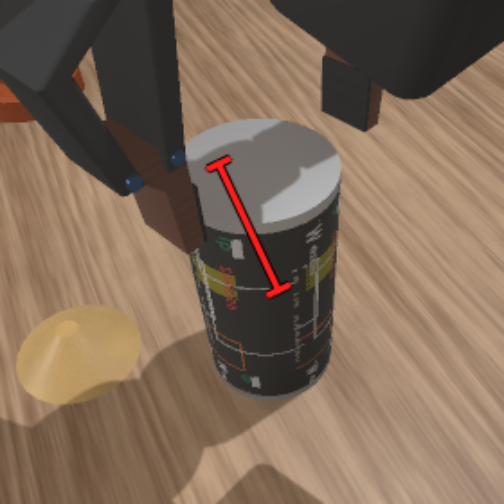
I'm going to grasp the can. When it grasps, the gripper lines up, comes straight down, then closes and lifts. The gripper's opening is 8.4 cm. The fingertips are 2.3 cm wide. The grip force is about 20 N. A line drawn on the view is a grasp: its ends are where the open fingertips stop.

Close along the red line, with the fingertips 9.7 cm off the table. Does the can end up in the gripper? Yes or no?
Yes
